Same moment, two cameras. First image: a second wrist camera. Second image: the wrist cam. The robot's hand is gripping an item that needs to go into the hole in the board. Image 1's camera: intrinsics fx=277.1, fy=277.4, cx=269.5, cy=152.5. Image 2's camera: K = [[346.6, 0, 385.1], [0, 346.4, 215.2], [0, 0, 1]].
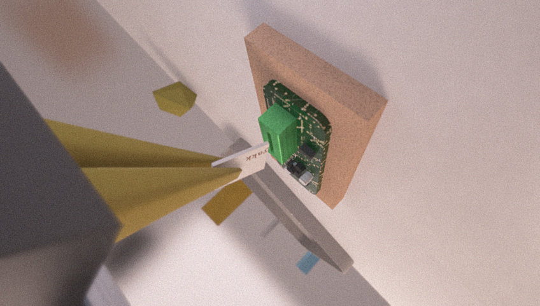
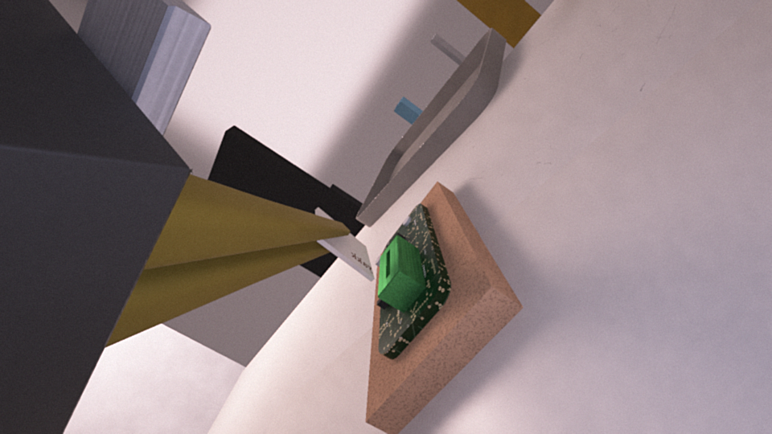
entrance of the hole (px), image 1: [270, 143]
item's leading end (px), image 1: [265, 155]
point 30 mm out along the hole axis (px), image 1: [232, 179]
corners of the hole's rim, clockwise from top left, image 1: [266, 131], [270, 134], [274, 154], [271, 151]
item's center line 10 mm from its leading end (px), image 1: [250, 161]
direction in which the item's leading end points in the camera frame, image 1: [0.85, -0.36, 0.39]
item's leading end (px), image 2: [368, 263]
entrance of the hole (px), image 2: [388, 262]
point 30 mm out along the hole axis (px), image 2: [333, 228]
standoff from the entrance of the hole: 7.9 mm
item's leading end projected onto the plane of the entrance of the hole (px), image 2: [382, 272]
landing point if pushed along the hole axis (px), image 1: [275, 146]

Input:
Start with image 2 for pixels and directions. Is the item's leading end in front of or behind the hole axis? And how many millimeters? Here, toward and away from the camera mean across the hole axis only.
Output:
in front, 0.5 mm

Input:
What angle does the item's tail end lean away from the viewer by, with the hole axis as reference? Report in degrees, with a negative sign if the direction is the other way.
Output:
-21

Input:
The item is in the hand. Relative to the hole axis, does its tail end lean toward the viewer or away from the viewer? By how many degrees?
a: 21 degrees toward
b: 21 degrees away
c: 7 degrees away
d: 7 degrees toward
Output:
a

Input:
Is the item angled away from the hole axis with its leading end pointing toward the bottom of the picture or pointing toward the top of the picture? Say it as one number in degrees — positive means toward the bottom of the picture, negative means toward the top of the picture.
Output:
5

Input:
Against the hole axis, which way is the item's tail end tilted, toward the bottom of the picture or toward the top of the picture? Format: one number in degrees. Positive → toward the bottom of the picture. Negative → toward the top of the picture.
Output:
-5

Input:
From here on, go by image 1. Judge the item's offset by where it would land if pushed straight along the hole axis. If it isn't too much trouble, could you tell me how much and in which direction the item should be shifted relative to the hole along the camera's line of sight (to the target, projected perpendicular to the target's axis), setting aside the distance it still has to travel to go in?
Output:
3.9 mm away from the camera

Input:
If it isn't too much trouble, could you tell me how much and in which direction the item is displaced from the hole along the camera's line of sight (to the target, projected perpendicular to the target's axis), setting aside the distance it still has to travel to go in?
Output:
3.9 mm toward the camera
